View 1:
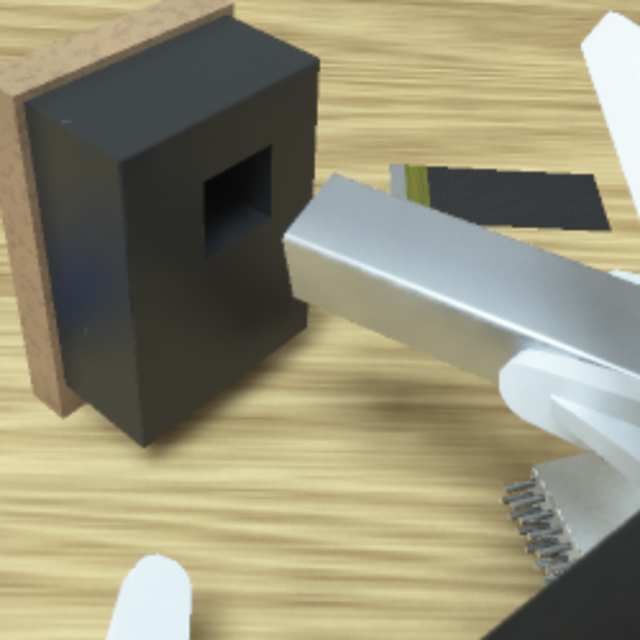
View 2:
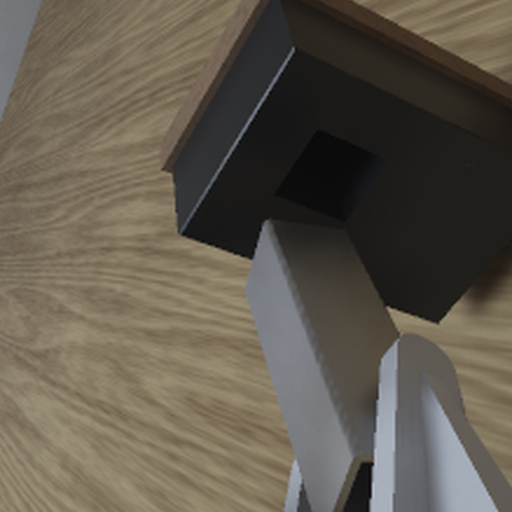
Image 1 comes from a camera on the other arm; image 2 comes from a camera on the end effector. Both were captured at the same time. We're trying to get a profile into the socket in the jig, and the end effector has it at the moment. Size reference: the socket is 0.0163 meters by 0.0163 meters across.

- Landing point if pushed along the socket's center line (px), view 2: [278, 185]
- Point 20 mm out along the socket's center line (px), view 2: [351, 244]
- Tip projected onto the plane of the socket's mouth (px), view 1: [213, 175]

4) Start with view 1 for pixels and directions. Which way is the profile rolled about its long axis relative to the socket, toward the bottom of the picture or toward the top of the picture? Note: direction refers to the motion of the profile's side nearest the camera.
Down
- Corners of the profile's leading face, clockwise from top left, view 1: [335, 169], [343, 234], [294, 300], [282, 237]

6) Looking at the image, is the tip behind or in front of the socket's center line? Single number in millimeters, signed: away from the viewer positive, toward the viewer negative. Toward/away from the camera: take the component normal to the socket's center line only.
-10.0

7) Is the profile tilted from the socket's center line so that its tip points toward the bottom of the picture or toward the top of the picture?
Down

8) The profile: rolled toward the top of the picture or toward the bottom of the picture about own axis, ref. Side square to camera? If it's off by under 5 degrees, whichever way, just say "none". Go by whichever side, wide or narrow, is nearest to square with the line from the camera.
Up
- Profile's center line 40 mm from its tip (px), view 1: [561, 333]
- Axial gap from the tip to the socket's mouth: 22.4 mm
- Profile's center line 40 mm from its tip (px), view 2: [357, 413]

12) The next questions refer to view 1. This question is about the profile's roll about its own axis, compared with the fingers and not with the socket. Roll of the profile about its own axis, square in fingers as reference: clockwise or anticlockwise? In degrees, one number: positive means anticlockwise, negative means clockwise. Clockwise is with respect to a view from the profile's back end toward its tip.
+14
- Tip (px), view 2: [296, 262]
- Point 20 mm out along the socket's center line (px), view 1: [325, 253]
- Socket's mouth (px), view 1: [238, 201]

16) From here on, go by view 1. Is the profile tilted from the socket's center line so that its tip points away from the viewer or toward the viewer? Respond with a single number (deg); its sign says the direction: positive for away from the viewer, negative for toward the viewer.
-6

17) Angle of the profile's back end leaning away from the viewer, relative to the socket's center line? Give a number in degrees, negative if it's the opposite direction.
+6
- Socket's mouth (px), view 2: [332, 177]
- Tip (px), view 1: [314, 235]
